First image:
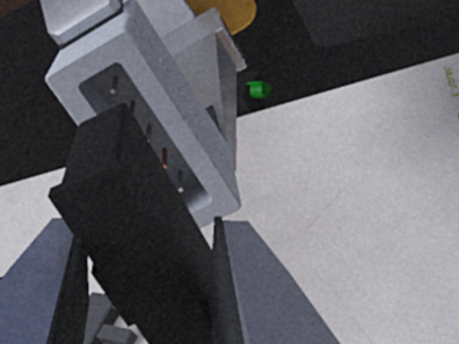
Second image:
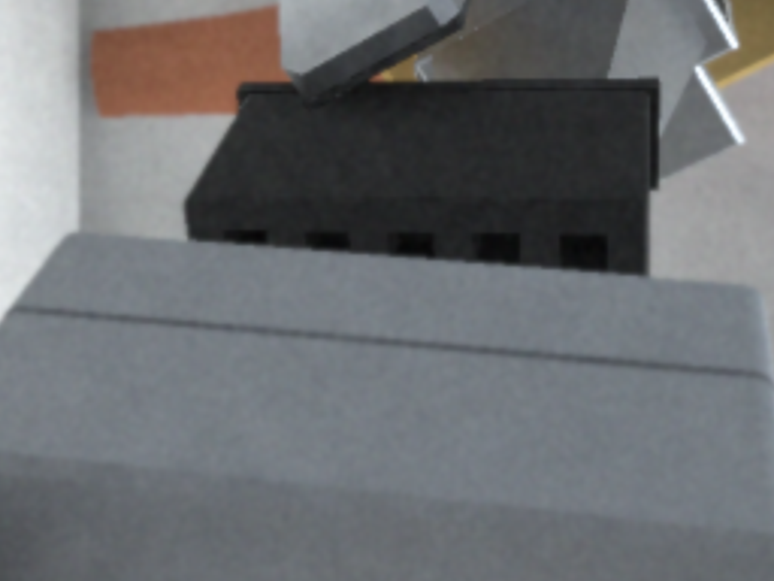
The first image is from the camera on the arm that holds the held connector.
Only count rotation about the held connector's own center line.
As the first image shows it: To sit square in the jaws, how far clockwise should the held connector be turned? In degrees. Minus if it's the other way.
28

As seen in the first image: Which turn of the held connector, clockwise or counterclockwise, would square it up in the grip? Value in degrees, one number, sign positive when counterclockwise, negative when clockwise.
-28

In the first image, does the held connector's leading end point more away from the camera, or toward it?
Away
